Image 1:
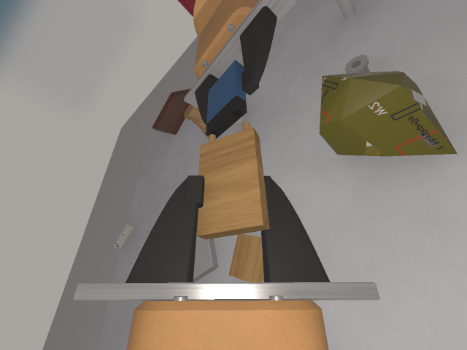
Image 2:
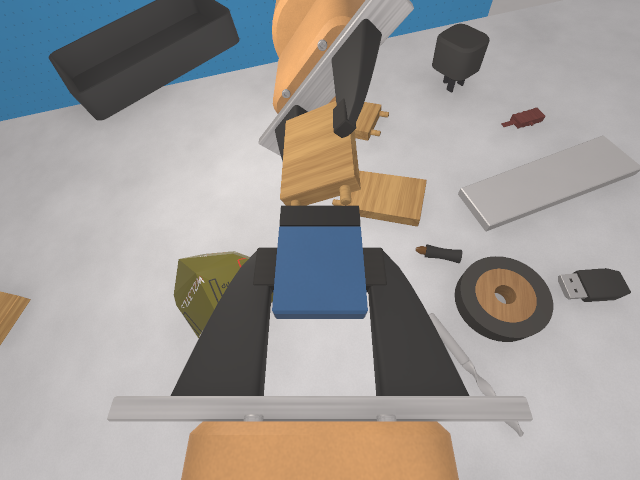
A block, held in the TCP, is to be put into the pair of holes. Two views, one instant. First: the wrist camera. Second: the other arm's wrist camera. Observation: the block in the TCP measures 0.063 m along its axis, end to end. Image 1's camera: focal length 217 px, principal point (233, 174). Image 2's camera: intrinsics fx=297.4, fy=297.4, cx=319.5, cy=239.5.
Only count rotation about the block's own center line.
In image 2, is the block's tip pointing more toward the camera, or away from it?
Toward

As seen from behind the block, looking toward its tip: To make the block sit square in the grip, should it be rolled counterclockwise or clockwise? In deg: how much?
Clockwise, 27.8 degrees

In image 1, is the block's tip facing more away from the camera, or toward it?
Away

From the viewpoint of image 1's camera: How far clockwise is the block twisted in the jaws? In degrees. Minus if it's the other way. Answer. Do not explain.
-27.8

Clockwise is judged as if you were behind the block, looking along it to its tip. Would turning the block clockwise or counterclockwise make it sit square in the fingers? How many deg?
Clockwise, 27.8 degrees
